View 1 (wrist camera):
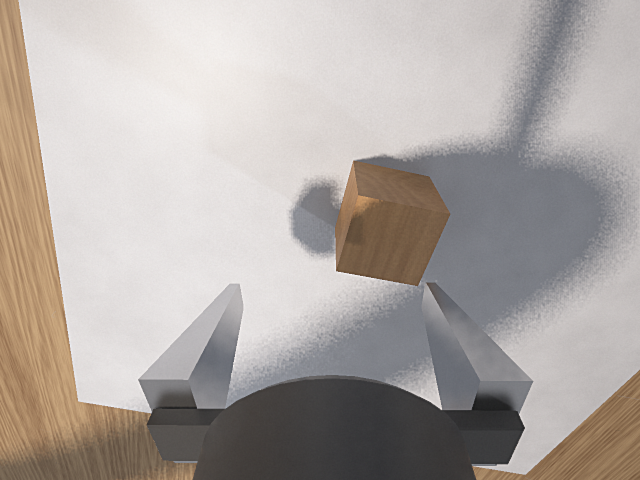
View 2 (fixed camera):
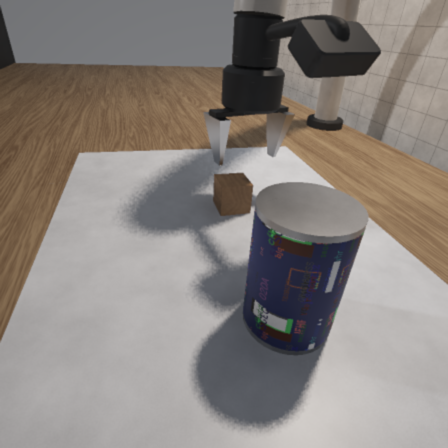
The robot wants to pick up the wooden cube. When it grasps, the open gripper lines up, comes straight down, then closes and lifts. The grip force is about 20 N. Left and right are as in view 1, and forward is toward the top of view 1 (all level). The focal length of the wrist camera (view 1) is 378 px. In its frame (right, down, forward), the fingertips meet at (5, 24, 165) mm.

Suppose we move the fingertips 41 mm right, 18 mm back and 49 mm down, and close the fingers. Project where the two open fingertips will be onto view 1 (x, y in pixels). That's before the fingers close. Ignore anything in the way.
(333, 264) and (473, 263)

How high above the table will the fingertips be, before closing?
9 mm

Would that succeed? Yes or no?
No

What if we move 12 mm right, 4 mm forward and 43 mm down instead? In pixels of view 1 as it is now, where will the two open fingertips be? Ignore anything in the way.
(278, 235) and (429, 234)

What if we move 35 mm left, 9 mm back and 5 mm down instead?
(171, 303) and (342, 302)
